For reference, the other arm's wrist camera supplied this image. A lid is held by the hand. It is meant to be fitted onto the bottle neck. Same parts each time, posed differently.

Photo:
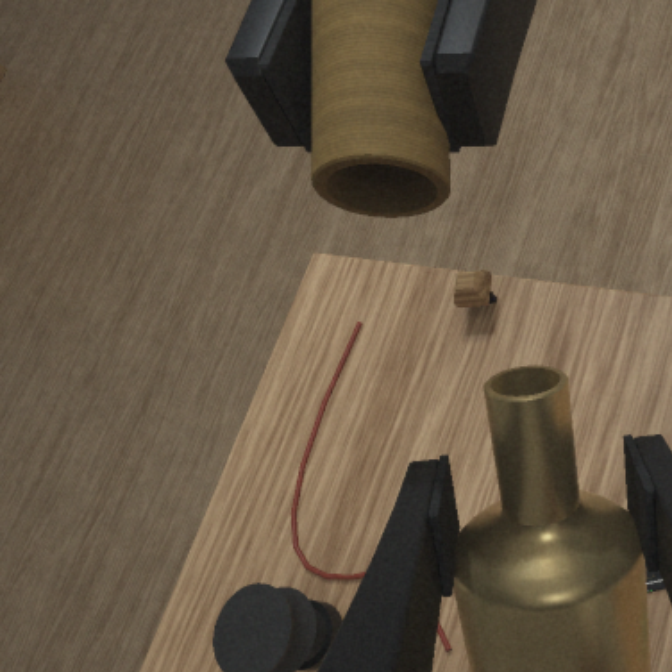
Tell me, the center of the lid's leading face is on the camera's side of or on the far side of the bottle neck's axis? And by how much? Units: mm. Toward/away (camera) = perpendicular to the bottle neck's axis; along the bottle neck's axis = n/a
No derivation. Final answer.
5 mm to the far side
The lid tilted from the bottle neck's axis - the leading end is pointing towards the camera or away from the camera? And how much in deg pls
34° towards
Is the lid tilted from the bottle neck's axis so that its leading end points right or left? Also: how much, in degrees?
7° left

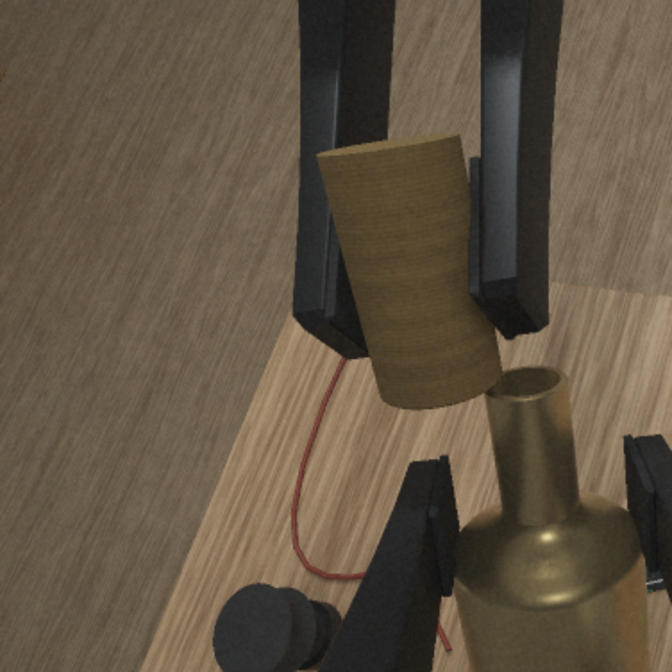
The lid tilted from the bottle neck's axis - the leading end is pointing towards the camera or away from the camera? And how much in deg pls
1° towards
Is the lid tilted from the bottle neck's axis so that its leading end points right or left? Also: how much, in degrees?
2° right

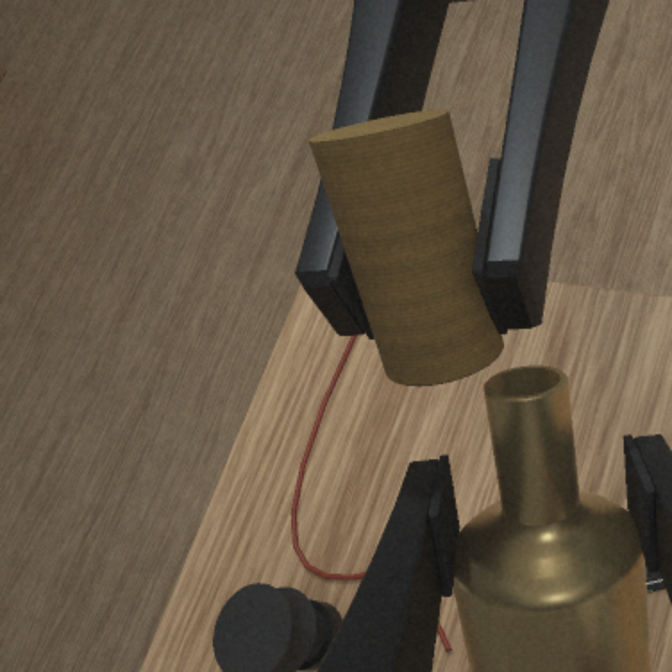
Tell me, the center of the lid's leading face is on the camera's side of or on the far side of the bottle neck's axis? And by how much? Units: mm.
4 mm to the far side
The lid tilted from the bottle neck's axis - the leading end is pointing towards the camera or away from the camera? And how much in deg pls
3° away
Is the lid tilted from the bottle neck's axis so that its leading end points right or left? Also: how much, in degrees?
5° right

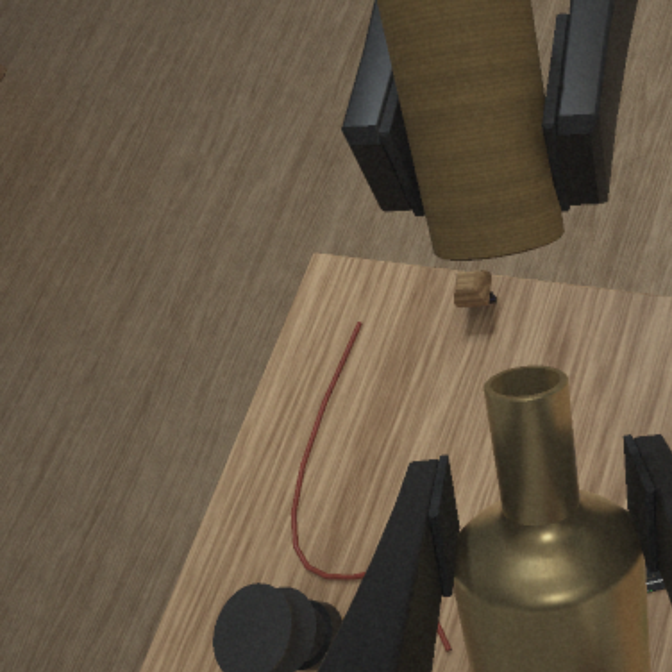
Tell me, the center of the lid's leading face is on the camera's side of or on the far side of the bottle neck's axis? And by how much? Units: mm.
1 mm to the far side
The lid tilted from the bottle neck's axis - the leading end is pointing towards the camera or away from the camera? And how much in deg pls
1° towards
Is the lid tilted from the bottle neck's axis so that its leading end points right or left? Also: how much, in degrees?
3° right
